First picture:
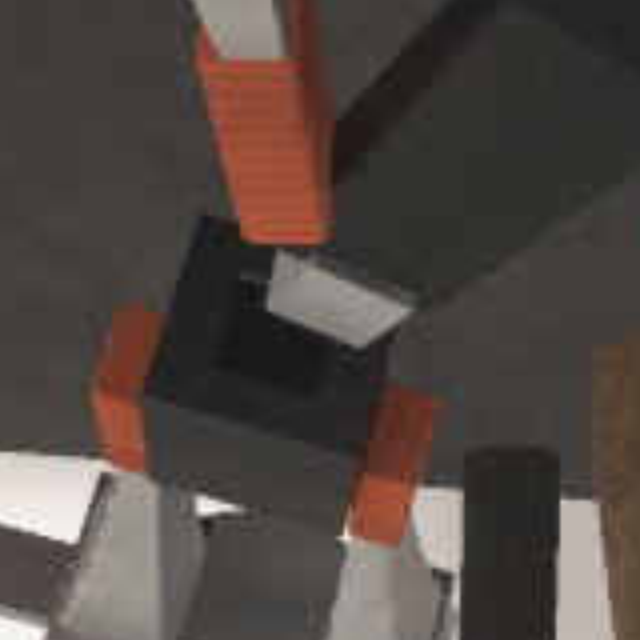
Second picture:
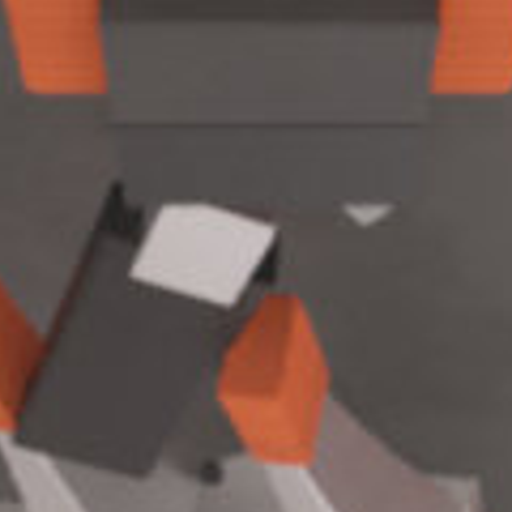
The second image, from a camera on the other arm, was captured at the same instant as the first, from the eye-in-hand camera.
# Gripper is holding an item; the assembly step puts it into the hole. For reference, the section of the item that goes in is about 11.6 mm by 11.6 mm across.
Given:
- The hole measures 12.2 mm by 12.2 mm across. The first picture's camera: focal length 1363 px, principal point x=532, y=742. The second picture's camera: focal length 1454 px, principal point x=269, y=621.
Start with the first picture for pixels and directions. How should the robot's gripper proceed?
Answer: Tilt the item's tail end 20 degrees to the left and 8 degrees away from the viewer, pivoting on its leading end. Roll it 6 degrees clockwise, as seen from its tail end. Move the item 4.3 mm to the left. Then slide it straight in.
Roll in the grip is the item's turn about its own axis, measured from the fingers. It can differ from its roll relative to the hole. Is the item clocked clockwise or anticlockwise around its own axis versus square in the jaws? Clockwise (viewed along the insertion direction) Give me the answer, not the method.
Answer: Clockwise
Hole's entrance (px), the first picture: x=278, y=334
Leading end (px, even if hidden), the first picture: x=321, y=283
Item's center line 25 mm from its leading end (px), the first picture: x=424, y=194
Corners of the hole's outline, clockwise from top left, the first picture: x=242, y=276, x=341, y=307, x=315, y=393, x=214, y=363
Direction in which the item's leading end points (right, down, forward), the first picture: [-0.53, 0.05, 0.85]
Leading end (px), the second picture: x=228, y=170
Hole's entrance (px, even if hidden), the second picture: x=269, y=90
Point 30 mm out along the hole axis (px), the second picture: x=269, y=264
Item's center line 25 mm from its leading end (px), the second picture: x=156, y=304
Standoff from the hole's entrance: 13.0 mm
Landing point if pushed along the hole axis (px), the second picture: x=224, y=86
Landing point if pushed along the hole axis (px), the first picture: x=314, y=342
